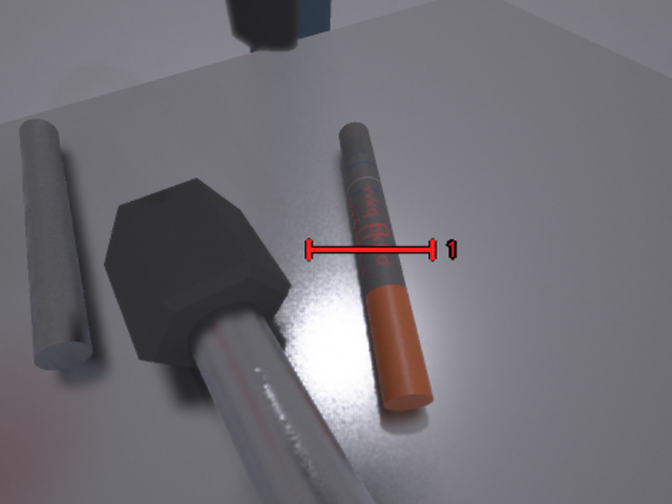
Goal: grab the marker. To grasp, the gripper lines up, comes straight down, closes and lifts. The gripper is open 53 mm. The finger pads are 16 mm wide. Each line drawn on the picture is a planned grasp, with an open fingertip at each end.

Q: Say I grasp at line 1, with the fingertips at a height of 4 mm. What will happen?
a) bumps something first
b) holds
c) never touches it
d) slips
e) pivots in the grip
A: b
